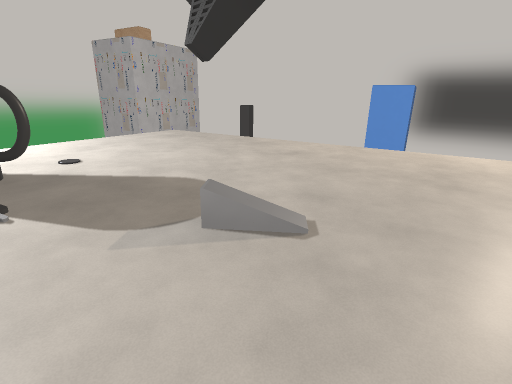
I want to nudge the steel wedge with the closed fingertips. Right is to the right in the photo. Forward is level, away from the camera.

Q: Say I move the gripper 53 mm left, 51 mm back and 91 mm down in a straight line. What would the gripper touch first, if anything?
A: Nothing
